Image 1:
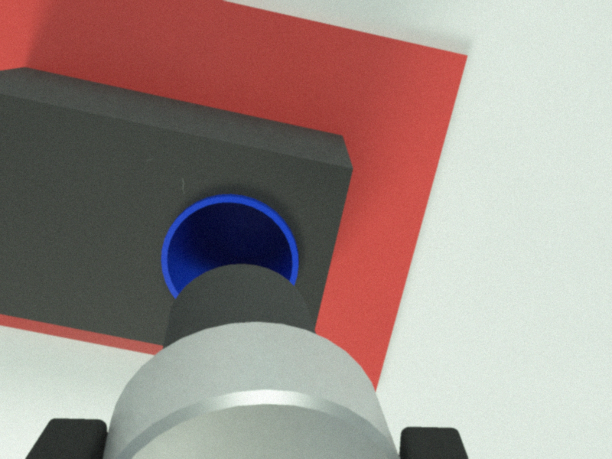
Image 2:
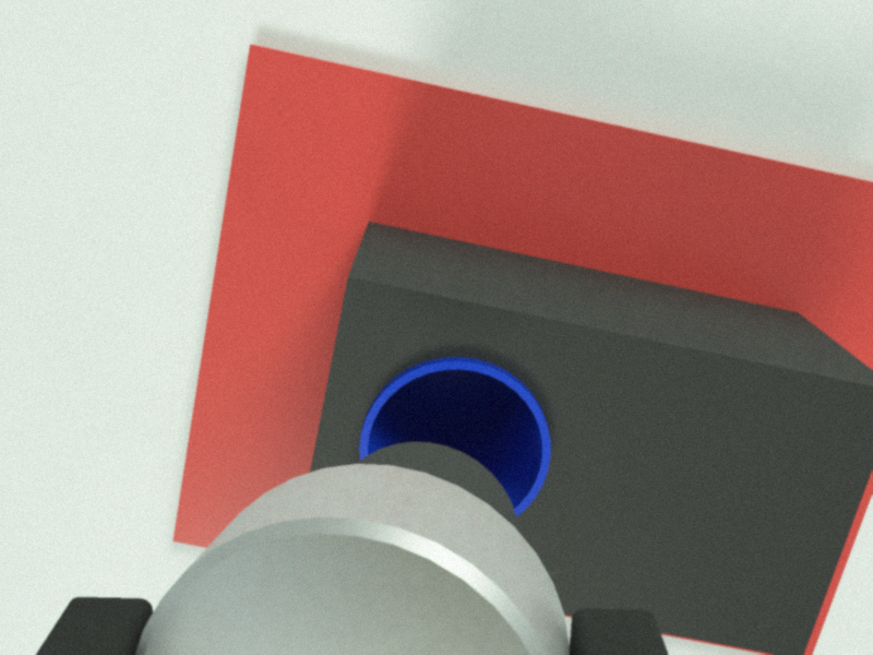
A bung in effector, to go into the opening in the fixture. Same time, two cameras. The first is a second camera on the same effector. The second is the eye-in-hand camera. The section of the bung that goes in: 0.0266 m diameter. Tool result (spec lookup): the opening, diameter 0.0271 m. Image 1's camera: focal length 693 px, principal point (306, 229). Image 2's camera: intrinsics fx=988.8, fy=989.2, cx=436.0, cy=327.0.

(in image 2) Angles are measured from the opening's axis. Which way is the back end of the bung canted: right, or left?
It's canted left.
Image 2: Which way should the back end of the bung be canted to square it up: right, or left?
It should be canted right.
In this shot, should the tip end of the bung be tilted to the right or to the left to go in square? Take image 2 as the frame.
It should be tilted to the left.
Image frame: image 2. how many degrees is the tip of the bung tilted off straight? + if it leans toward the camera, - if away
-7°
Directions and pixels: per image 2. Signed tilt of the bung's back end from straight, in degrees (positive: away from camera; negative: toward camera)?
-7°
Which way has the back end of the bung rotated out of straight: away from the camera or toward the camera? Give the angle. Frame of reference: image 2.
Toward the camera, 7°
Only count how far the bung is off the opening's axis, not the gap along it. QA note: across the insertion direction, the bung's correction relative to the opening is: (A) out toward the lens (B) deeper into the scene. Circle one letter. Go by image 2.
B
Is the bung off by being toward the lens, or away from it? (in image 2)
Toward the lens, 1.5 mm.
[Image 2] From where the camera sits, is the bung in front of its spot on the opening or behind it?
in front
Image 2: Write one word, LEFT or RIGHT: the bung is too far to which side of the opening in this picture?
LEFT
